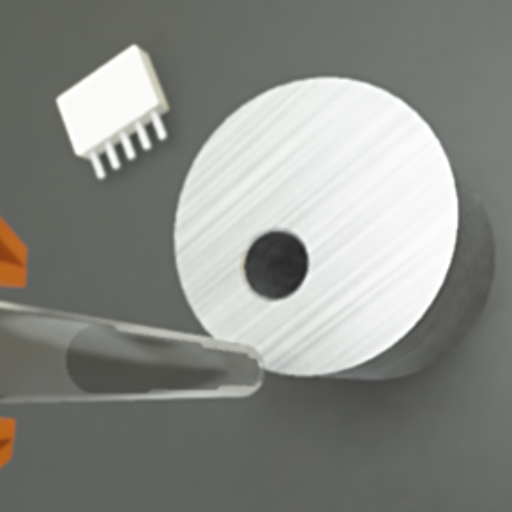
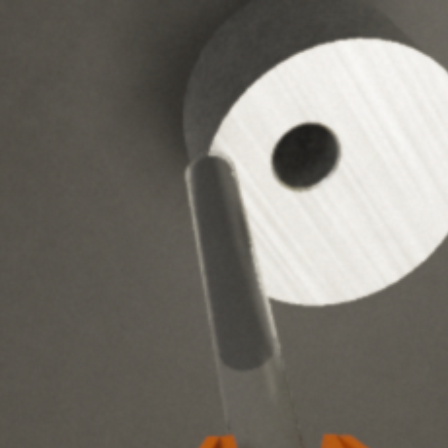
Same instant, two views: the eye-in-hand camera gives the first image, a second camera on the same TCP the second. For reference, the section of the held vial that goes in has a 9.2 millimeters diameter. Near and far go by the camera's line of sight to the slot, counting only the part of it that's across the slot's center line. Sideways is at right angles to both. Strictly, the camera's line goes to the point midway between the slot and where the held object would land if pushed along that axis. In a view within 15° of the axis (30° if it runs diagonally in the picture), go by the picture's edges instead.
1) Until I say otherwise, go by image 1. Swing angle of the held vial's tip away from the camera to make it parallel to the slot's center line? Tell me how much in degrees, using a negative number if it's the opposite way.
-6

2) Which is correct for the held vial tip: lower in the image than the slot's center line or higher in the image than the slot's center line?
Lower

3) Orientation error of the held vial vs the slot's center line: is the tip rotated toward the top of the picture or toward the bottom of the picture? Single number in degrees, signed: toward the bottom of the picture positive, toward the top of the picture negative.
+1

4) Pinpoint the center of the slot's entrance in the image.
(273, 264)

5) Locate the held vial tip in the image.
(240, 370)

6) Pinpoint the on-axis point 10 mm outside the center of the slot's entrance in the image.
(251, 256)

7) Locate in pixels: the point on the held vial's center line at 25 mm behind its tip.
(186, 366)

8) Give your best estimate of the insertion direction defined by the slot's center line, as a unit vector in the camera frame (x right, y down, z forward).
[0.43, 0.05, 0.90]

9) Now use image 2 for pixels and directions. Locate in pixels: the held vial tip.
(210, 171)

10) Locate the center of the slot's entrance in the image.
(305, 157)

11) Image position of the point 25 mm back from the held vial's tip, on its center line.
(225, 246)

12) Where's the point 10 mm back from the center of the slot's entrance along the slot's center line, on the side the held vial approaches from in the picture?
(316, 178)

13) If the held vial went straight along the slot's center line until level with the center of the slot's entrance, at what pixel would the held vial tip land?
(205, 153)

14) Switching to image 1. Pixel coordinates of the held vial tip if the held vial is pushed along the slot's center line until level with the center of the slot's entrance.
(261, 371)

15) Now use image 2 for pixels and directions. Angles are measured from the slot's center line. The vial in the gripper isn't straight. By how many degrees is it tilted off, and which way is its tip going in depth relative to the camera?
6°, tip toward the camera

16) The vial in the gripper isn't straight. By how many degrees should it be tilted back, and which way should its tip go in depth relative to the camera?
6°, tip away from the camera

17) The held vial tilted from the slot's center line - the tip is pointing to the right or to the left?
Right

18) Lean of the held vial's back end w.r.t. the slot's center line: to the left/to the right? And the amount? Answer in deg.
3 degrees left
